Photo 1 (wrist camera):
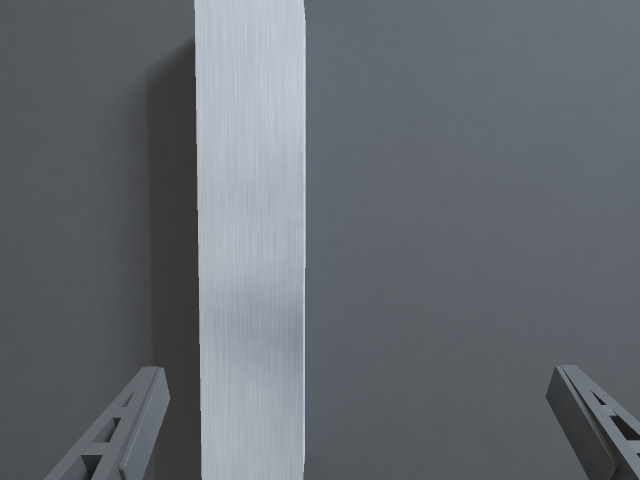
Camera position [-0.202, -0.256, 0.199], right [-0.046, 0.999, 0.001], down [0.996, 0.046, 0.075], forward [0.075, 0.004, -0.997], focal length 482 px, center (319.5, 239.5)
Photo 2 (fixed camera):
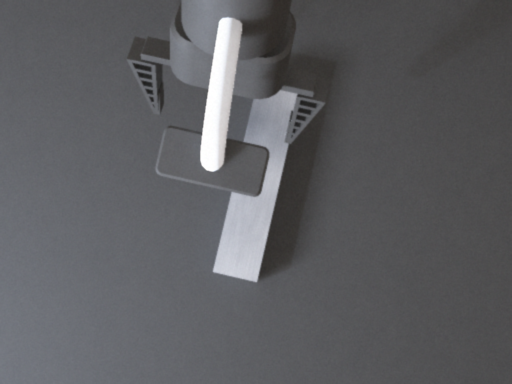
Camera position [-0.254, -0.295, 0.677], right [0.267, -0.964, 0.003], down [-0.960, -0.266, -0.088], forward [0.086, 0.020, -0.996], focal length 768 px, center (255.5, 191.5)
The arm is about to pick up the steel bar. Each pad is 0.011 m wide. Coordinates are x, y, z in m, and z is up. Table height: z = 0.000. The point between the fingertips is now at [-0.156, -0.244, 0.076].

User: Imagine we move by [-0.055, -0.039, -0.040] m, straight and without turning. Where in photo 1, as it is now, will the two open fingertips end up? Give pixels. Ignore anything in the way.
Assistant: [94, 172] and [391, 171]

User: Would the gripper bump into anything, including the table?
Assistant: No.
